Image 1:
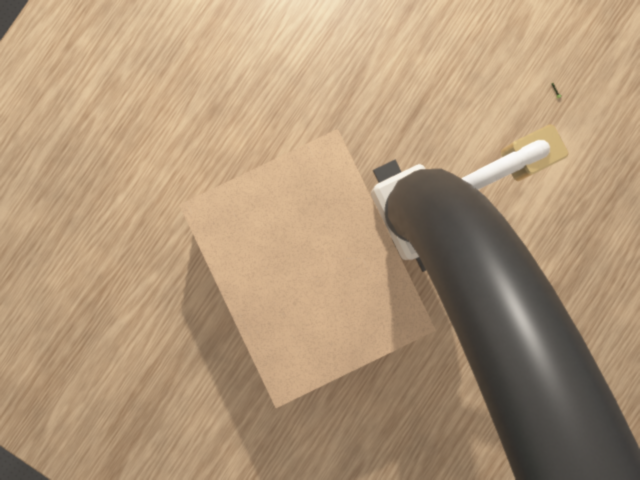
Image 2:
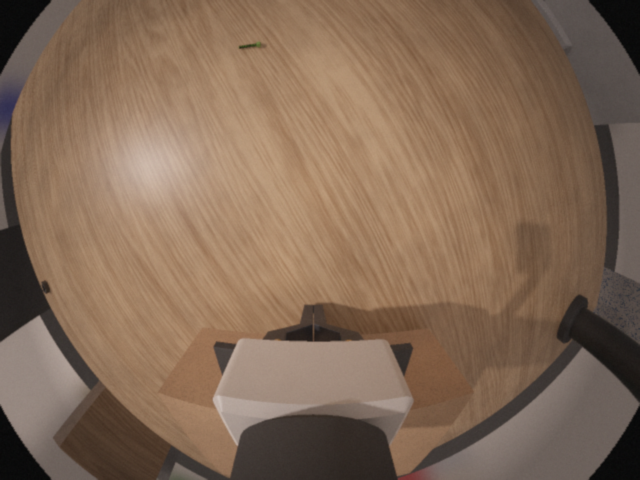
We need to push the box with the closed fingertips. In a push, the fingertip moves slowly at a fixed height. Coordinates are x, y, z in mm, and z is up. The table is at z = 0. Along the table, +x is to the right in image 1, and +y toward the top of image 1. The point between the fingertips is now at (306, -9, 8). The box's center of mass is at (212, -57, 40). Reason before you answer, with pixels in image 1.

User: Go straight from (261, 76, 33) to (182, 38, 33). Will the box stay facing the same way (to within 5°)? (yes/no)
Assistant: Center of mass: (307, 267)
Path: (358, 130) to (277, 169)
Looking along the push, its line passes 99 mm right of the center of mass.
Pushing on the right turns it counterclockwise.
Answer: no
